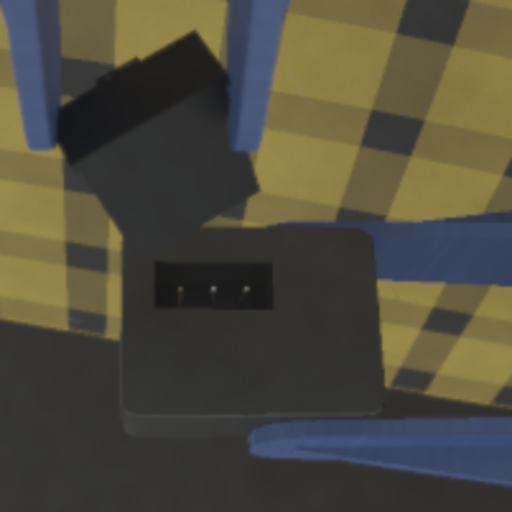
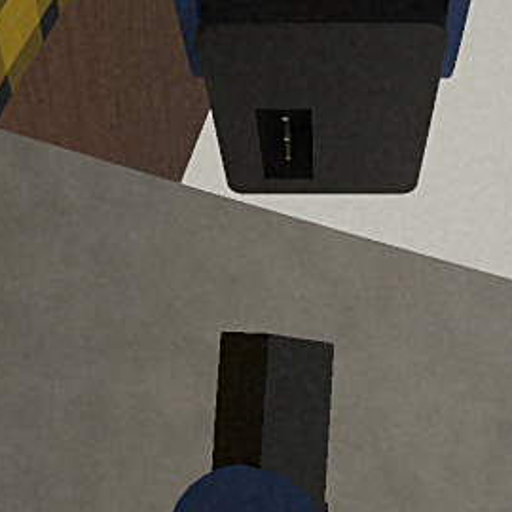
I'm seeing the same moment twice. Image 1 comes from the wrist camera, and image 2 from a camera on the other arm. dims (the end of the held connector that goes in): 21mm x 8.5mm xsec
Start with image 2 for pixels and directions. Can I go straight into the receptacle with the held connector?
No. Swing the held connector's back end 2° right and 16° to the near side, pivoting on its leading end. Roll it 27° clockwise, as seen from its back end. Shift the held connector 6 mm to the near side. Then push it straight in.
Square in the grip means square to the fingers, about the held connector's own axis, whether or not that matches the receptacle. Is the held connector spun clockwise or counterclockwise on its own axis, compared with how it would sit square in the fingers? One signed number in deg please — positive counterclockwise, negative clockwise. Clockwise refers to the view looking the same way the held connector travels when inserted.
26
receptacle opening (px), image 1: [214, 285]
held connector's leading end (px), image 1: [187, 206]
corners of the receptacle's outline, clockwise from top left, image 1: [154, 261], [272, 262], [274, 309], [154, 308]
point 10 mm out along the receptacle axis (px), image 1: [218, 264]
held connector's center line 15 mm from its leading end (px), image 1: [162, 155]
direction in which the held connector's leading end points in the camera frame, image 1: [0.26, 0.38, 0.89]
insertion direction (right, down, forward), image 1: [-0.01, 0.34, 0.94]
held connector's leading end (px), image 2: [280, 337]
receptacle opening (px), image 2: [286, 146]
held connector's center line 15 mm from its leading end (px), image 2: [275, 431]
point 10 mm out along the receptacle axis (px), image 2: [284, 197]
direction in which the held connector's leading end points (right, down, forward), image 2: [0.06, -0.97, 0.26]
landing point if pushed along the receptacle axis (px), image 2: [285, 165]
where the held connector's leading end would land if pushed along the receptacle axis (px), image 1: [179, 283]
